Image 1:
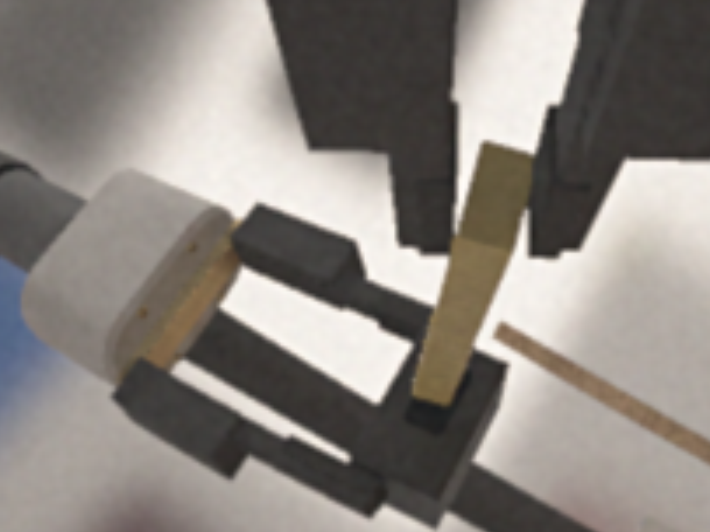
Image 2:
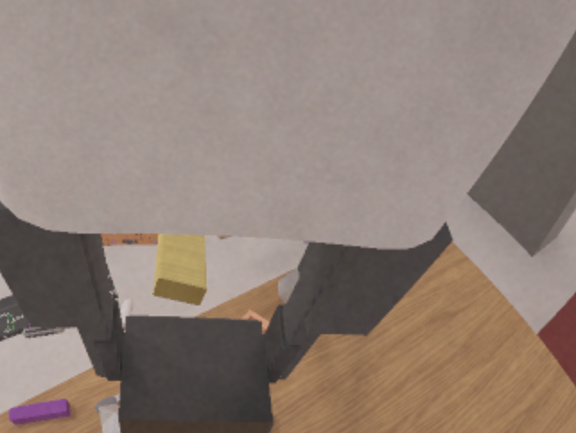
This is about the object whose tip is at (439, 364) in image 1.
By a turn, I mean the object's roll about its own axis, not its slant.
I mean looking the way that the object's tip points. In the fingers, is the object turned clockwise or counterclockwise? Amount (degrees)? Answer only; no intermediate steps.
Clockwise, 13°

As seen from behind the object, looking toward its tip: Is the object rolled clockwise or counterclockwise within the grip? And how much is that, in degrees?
Clockwise, 13°

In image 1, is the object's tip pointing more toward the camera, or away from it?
Away

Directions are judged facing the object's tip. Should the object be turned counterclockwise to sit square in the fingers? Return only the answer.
No

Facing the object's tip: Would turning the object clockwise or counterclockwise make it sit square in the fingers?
Clockwise
